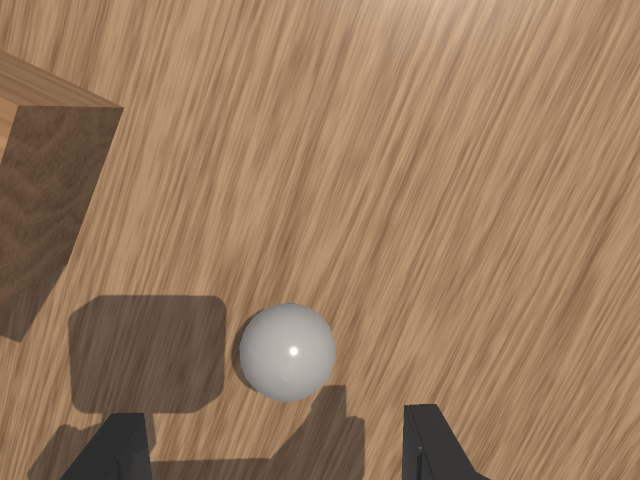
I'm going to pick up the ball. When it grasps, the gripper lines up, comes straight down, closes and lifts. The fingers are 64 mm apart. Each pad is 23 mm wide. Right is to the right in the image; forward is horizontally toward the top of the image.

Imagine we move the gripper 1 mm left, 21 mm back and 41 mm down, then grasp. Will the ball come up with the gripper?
No
